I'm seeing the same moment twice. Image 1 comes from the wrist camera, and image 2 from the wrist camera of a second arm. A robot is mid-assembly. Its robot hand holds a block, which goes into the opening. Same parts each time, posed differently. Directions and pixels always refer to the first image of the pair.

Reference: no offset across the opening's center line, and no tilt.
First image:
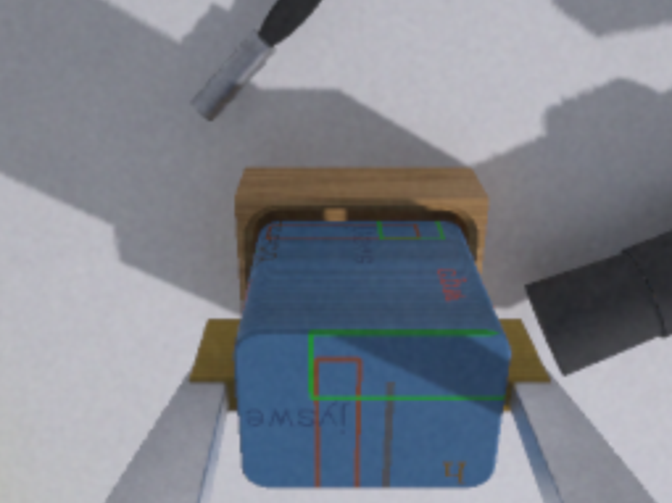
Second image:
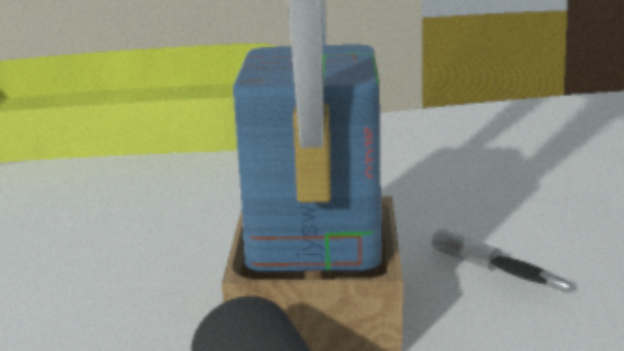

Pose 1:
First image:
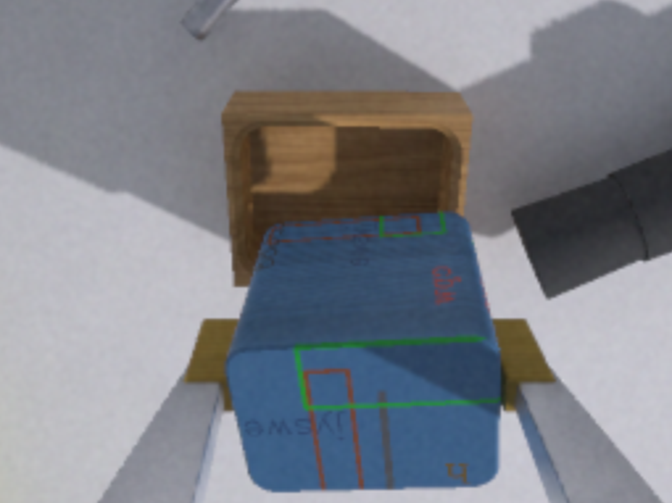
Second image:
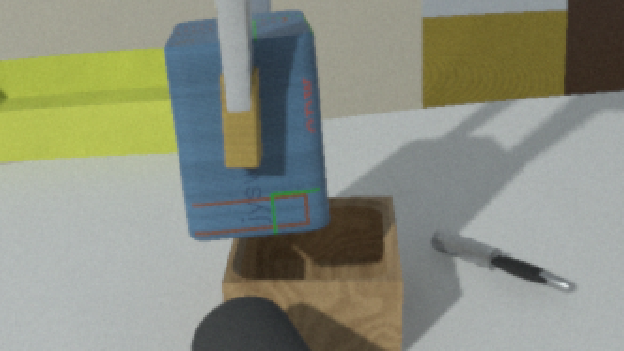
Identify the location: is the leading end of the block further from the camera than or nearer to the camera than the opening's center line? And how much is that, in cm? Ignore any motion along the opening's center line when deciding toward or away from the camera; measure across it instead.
further, 1.5 cm
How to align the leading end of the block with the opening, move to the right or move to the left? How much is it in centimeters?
left, 0.5 cm
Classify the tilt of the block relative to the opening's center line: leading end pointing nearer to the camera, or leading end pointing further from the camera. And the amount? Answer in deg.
nearer, 2.5 degrees
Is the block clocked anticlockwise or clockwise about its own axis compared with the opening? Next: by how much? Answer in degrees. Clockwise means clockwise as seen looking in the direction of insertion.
anticlockwise, 6.0 degrees
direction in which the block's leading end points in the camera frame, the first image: [0.06, -0.50, 0.86]
